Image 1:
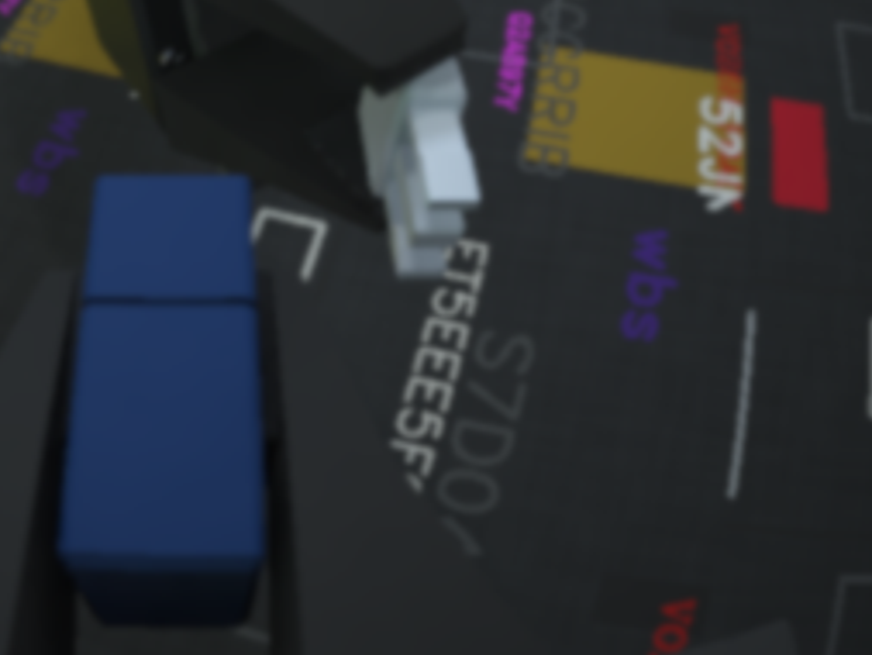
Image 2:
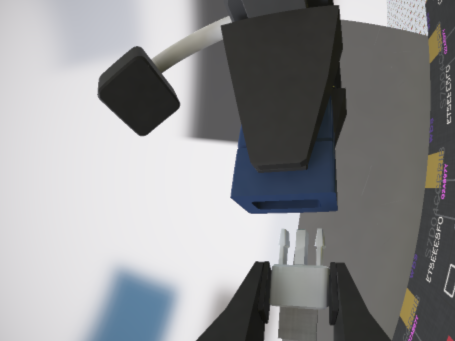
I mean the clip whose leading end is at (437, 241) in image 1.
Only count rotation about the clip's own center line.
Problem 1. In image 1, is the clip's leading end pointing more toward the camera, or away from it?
Toward
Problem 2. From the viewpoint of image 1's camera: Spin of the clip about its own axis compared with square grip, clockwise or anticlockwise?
Clockwise
